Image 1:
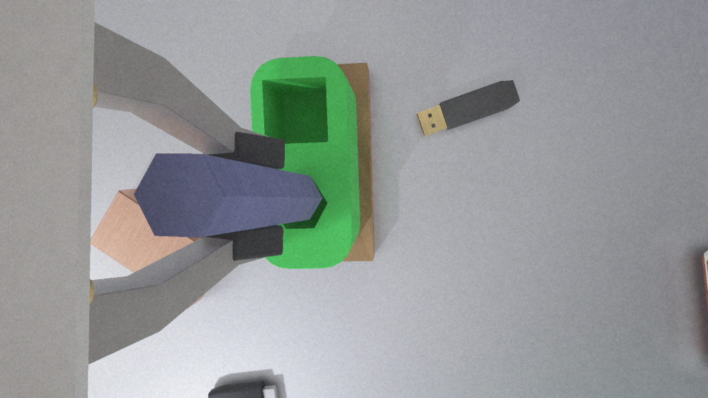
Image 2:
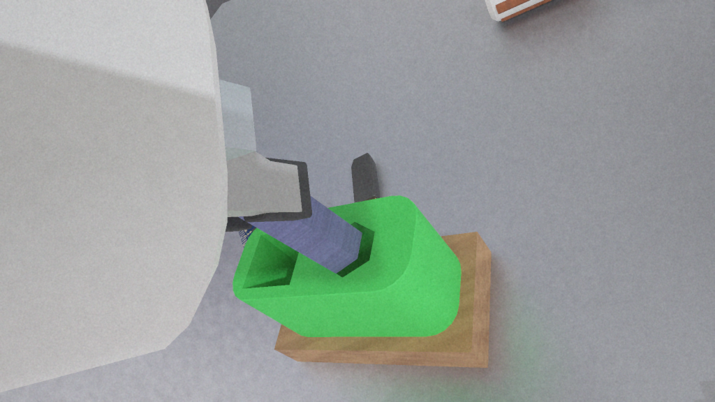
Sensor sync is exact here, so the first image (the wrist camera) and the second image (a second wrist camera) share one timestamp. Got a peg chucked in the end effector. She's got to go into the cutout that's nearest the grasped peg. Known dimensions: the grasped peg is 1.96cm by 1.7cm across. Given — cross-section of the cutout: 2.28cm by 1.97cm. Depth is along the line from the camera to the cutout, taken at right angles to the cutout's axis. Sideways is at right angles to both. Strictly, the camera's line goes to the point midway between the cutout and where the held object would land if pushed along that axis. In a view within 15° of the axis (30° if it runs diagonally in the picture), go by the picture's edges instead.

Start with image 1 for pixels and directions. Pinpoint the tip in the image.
(298, 197)
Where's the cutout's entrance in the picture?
(299, 203)
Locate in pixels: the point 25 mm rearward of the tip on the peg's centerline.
(276, 197)
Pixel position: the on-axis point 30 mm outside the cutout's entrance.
(280, 211)
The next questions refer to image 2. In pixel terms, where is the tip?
(341, 247)
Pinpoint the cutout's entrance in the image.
(348, 248)
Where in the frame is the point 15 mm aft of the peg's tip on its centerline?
(313, 230)
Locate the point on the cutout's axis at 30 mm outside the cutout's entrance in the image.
(298, 203)
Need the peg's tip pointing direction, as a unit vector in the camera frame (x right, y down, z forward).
[0.59, 0.47, 0.66]
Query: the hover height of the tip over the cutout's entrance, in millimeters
1.2
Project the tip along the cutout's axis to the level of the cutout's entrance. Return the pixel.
(342, 249)
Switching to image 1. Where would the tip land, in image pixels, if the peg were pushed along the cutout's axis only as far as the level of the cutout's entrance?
(298, 197)
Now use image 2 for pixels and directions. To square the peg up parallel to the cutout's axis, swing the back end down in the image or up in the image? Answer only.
Up
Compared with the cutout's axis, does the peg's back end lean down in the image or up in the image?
Down
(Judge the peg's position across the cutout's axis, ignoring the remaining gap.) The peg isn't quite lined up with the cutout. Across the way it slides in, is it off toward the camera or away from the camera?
away
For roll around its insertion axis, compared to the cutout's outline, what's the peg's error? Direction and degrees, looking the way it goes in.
Clockwise 2.5°
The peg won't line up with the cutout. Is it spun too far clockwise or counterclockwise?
It's spun 2.5° too far clockwise.
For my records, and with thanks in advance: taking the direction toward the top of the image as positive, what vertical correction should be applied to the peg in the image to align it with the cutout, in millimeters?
+1.6 mm
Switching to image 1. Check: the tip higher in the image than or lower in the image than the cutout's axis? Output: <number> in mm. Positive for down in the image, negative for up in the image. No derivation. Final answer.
-2.6
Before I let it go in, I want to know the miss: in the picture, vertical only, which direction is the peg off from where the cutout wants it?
Up
